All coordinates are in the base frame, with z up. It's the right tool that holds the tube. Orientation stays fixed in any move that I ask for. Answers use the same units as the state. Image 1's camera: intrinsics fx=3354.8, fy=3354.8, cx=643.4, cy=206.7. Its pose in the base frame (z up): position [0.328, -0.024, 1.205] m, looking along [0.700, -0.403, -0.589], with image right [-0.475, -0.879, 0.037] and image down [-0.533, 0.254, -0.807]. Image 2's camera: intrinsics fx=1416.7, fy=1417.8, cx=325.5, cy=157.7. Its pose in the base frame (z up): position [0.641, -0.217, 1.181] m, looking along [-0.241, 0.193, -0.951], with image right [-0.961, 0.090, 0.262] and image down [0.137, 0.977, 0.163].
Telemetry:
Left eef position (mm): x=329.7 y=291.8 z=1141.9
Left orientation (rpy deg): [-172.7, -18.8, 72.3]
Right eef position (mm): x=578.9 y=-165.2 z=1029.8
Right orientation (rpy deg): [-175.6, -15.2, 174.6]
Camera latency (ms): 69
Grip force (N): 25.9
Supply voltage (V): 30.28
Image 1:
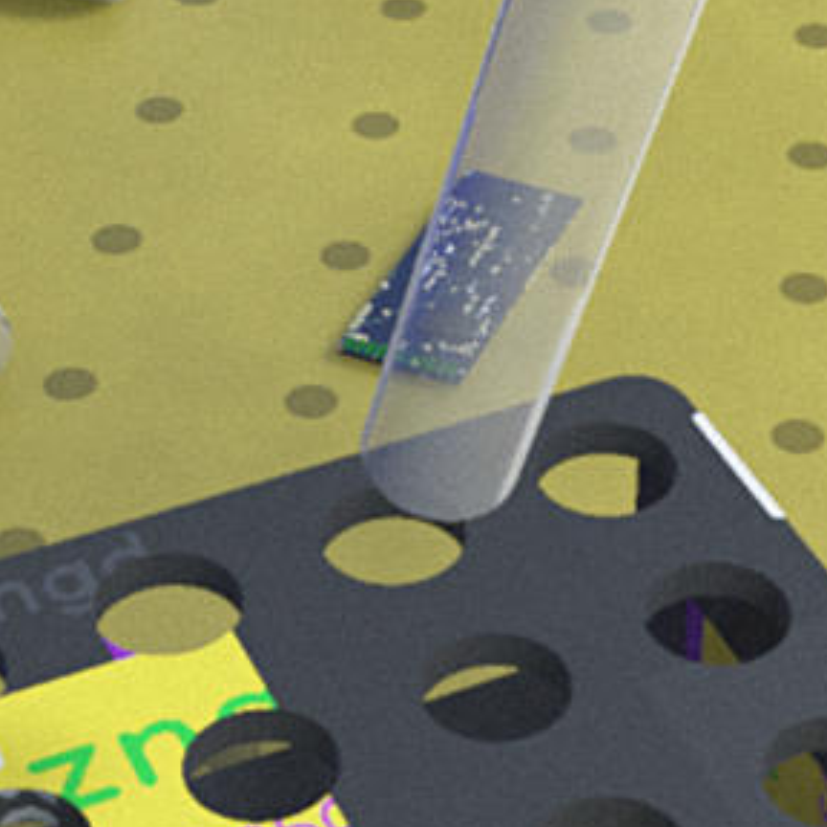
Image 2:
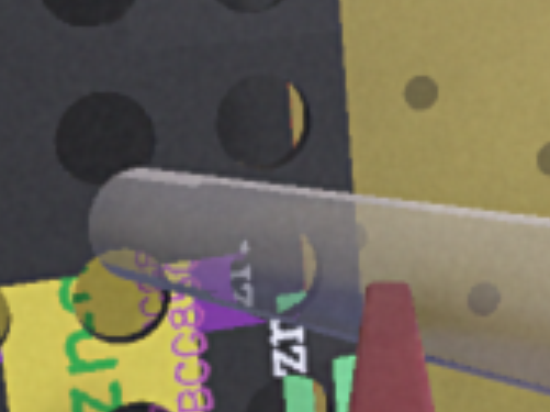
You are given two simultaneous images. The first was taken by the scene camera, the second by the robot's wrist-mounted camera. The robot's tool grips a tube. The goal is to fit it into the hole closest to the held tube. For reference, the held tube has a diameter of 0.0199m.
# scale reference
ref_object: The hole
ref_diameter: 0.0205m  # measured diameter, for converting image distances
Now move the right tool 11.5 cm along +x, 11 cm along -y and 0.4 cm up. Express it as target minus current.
x=115.0 y=-110.0 z=4.0
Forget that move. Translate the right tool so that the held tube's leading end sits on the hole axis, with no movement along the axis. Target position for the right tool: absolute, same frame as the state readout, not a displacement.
x=578.7 y=-173.5 z=1029.8
